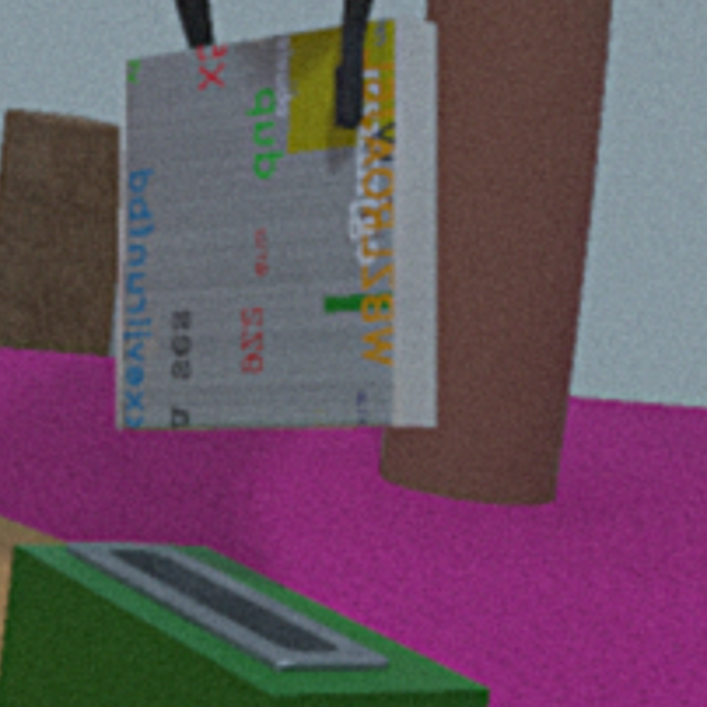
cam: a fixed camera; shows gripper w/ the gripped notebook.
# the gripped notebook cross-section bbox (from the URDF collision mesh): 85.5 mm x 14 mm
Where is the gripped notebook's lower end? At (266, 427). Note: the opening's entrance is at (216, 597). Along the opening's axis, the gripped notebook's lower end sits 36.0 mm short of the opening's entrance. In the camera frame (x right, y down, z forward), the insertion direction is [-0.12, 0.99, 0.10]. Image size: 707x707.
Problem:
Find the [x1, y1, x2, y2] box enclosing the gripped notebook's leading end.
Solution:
[120, 424, 427, 430]

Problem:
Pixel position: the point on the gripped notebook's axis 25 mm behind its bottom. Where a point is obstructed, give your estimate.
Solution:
(267, 319)

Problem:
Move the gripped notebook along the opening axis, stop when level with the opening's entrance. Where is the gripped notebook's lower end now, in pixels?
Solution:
(246, 579)

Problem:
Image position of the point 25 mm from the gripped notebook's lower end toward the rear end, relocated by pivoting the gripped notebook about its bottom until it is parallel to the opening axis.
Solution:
(280, 320)

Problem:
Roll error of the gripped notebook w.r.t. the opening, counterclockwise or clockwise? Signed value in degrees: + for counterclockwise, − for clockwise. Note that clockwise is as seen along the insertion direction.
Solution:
19

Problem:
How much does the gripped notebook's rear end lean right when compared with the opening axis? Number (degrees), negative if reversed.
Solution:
-7

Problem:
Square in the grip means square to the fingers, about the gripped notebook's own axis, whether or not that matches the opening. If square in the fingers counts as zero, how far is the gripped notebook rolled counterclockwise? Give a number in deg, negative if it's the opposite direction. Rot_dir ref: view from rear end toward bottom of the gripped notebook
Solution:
19

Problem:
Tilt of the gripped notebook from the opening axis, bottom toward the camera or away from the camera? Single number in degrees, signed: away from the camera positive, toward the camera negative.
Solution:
-11

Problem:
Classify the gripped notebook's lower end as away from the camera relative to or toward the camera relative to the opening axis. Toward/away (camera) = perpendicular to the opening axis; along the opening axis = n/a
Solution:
Away

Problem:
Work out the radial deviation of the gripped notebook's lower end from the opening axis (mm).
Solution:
23
